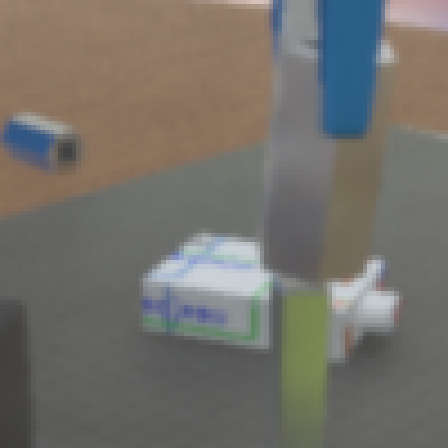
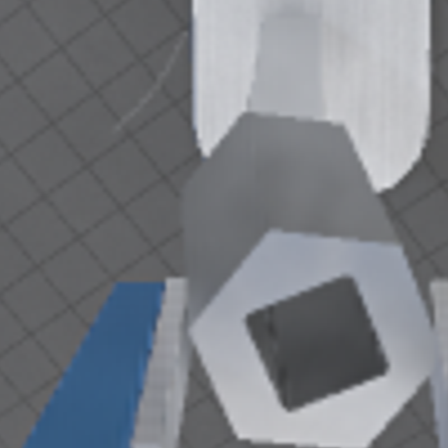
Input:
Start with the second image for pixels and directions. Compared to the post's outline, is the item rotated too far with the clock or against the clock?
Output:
against
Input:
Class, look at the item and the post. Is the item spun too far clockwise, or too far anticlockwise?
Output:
anticlockwise
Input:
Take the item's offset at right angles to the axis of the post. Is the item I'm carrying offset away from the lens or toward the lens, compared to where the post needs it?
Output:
It's offset toward the lens.
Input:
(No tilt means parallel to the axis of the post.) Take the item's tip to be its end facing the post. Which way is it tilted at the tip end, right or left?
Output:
left
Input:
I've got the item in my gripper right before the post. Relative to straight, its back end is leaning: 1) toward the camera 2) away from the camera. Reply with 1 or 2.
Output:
1
